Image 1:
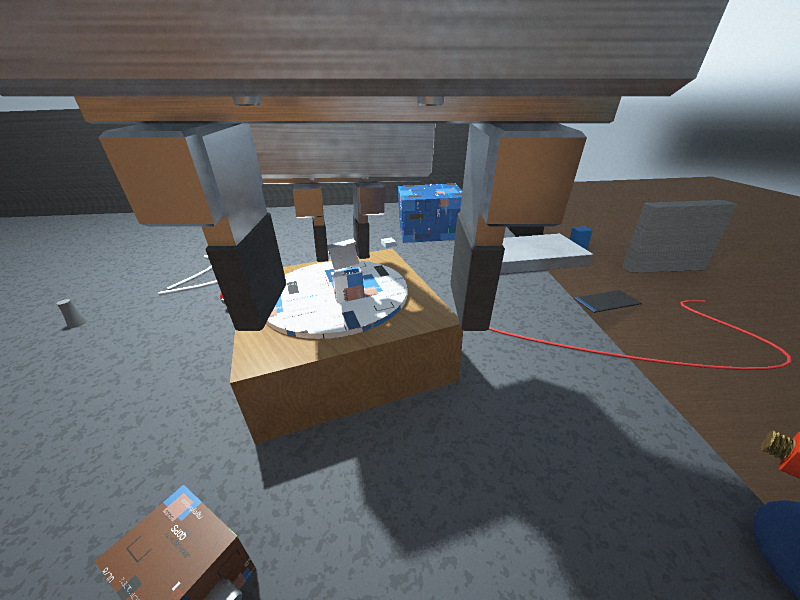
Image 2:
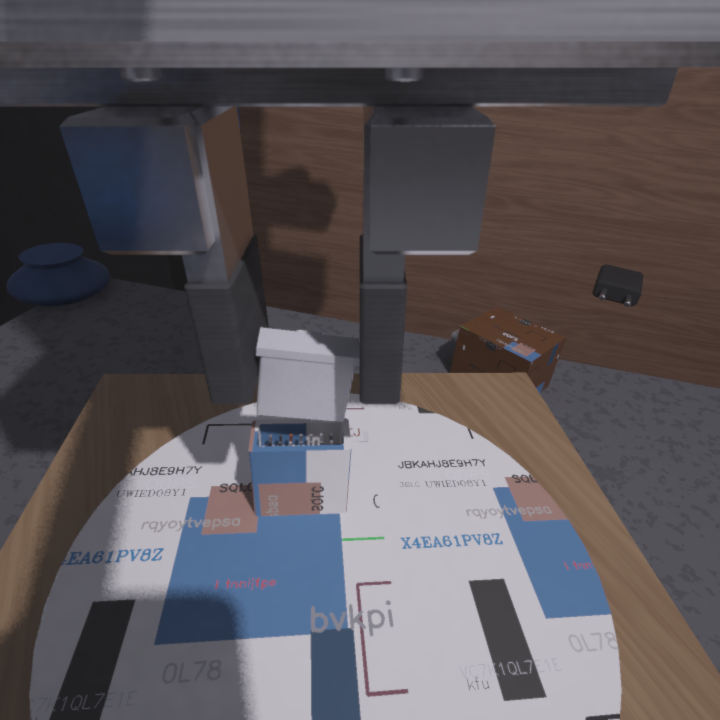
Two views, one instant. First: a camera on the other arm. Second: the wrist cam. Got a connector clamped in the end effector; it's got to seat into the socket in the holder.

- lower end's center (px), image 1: x=346, y=265
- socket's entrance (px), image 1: x=346, y=272
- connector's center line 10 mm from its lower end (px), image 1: x=343, y=254
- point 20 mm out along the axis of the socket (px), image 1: x=343, y=249
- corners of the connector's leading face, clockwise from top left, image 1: x=332, y=267, x=357, y=260, x=359, y=264, x=334, y=271
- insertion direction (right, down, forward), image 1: [0.03, 0.86, 0.51]
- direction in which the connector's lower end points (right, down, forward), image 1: [0.13, 0.83, 0.54]
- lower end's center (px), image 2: x=301, y=408
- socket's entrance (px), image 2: x=300, y=434
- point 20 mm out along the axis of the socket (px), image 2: x=300, y=367
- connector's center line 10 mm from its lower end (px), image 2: x=305, y=375
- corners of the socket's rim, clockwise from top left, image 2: x=258, y=423, x=342, y=422, x=344, y=444, x=256, y=446
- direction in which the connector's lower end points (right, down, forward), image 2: [-0.17, 0.81, 0.56]
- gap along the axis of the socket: 7 mm
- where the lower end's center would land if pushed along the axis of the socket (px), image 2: x=301, y=429
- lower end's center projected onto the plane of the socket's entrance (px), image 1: x=347, y=273
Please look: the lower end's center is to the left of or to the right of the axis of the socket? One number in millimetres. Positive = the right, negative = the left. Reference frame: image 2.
0
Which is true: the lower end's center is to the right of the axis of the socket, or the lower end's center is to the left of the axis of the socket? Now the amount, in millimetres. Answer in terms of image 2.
0 mm
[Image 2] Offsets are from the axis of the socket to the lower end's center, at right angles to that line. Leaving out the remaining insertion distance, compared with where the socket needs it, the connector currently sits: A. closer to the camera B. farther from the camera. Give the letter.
B
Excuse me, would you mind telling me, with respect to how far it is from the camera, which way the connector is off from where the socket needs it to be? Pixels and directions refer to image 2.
Too far from the camera
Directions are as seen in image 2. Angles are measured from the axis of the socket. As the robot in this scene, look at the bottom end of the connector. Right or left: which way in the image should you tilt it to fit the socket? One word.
right
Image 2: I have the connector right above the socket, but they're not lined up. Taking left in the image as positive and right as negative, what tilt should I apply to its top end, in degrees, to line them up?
6°
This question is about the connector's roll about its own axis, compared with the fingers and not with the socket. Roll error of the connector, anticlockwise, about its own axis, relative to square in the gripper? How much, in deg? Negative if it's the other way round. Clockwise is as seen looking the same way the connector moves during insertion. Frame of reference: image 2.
4
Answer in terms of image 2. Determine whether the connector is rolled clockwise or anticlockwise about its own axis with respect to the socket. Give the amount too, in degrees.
1° clockwise
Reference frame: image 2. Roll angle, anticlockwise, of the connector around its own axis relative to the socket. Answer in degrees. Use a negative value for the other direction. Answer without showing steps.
-1
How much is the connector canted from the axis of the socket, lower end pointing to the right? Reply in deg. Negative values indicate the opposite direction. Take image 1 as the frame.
6
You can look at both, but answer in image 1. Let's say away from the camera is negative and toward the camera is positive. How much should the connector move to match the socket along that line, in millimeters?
-2 mm
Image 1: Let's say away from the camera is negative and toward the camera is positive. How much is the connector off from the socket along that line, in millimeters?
+2 mm
